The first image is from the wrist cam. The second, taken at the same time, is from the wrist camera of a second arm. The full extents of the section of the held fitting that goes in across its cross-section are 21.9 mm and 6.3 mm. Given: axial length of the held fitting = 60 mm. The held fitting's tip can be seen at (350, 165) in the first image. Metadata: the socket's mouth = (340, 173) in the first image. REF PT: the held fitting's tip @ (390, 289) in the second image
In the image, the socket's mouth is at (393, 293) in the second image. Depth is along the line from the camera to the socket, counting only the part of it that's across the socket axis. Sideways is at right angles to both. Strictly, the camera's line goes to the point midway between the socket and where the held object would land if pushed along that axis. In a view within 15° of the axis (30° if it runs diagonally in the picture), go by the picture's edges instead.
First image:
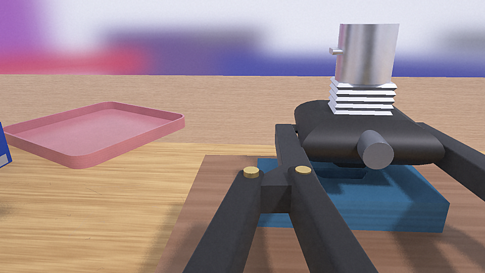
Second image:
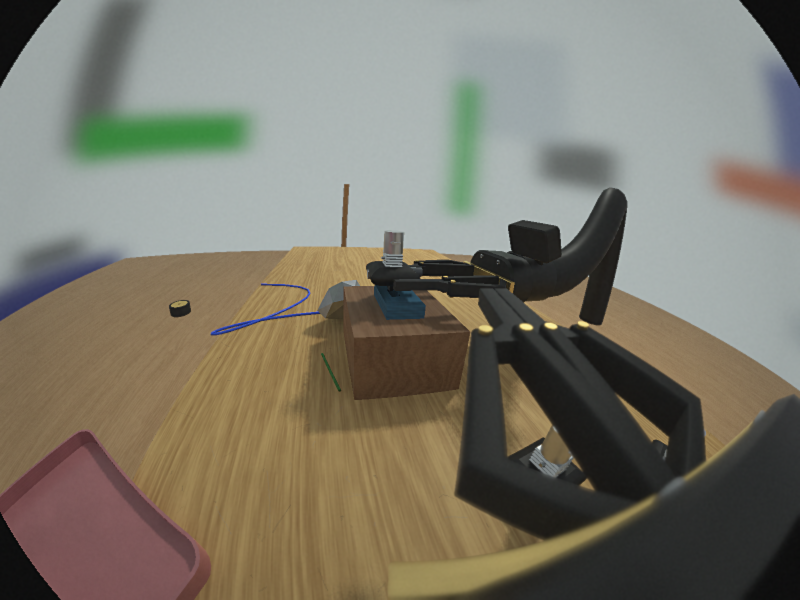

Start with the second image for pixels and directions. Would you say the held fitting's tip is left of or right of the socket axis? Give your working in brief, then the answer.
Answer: Bottom at (390, 289), socket at (393, 293)
Gap along the axis ≈ 2.6 mm
Pushed straight in, it lands at (390, 291)
Its miss has a component of 3.6 px left
Scale that way ≈ 0.96 px/mm
Offset = 3.6 / 0.96 = 3.8 mm
Answer: left
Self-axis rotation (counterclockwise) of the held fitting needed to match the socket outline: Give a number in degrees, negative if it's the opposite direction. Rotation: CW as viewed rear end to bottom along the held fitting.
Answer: +2
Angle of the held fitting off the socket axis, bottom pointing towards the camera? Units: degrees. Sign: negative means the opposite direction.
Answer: 0
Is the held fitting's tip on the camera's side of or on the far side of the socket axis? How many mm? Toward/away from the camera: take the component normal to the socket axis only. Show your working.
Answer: The second image: bottom at (390, 289), socket at (393, 293)
The first image: bottom at (350, 165), socket at (340, 173)
Let g be the gap along the axis, d the offset away from the second image's camera, and s the offset to the right in the second image
s ≈ -3.7 mm
In the second image it looks 3.8 mm out along the axis: 0.95 g + 0.31 d = 3.8
In the first image it looks 4.1 mm across the axis (right is positive): 1.0 d + 0.03 s = 4.1
Solving: g = 2.6 mm, d = 4.2 mm
Answer: 4.2 mm to the far side
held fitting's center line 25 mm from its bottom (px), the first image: (357, 112)
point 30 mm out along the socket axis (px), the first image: (347, 108)
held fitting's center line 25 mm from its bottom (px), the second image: (391, 265)
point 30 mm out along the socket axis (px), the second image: (395, 264)
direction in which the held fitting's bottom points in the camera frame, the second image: [-0.07, 0.94, 0.33]
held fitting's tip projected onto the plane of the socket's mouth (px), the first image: (350, 170)
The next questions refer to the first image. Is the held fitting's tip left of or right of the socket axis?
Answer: right
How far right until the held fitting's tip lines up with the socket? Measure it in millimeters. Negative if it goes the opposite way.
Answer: -4.1
